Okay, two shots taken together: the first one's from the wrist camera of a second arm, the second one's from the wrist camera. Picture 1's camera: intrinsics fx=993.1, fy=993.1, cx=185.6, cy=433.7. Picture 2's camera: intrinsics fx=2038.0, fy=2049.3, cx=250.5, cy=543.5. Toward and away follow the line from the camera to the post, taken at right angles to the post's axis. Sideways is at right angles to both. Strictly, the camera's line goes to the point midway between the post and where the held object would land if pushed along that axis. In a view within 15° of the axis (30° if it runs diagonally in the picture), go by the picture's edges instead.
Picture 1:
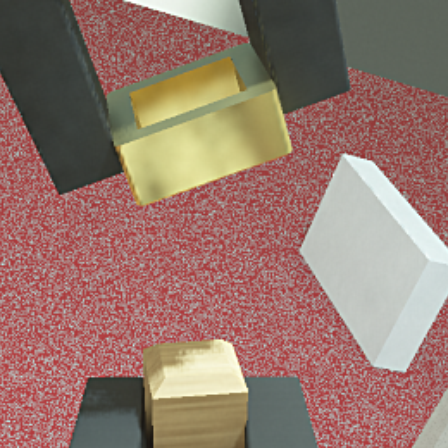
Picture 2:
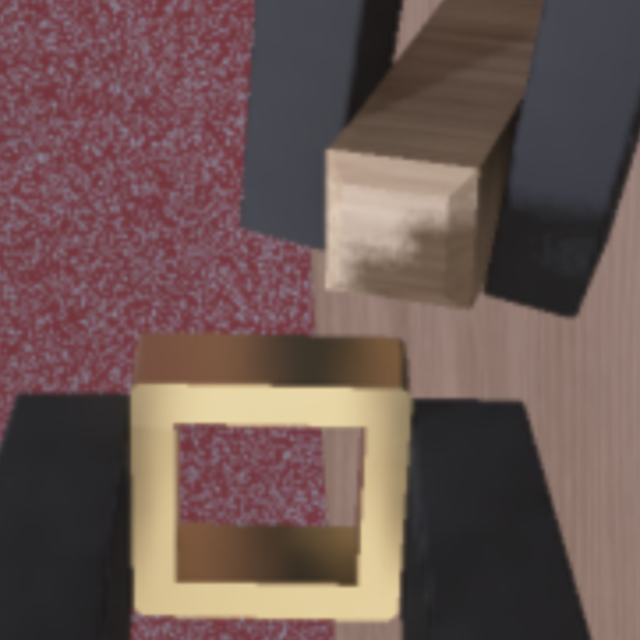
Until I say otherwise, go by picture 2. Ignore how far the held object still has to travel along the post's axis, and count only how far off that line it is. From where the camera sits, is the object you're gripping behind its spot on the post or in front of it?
Behind
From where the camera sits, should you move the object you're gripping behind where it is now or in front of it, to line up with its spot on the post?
In front
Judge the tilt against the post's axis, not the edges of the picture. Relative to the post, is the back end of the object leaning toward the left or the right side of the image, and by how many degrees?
Toward the right side, 16 degrees
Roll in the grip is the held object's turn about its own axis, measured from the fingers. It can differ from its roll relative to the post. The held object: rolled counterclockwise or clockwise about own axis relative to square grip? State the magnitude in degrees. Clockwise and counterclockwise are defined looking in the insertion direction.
0°
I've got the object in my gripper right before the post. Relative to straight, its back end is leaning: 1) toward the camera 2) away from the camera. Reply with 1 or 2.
1
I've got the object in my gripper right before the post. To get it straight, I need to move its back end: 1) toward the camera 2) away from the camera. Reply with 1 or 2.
2
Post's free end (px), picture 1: (193, 357)
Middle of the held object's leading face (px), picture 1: (204, 151)
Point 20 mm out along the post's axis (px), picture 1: (194, 223)
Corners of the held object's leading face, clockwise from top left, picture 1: (126, 149), (264, 100), (294, 153), (137, 209)
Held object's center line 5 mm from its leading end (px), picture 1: (192, 114)
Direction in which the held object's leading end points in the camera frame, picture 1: [0.30, 0.74, 0.59]
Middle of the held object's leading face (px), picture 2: (269, 449)
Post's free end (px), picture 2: (393, 240)
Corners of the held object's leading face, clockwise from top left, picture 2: (137, 329), (407, 335), (392, 560), (140, 554)
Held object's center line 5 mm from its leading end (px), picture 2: (268, 484)
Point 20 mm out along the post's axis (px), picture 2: (323, 349)
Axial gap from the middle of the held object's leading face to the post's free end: 2.7 cm
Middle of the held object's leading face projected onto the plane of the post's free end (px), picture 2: (370, 290)
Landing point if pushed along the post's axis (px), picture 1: (202, 339)
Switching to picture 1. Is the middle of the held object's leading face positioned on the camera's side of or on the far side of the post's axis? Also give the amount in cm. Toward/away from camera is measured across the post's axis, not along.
0.5 cm to the far side
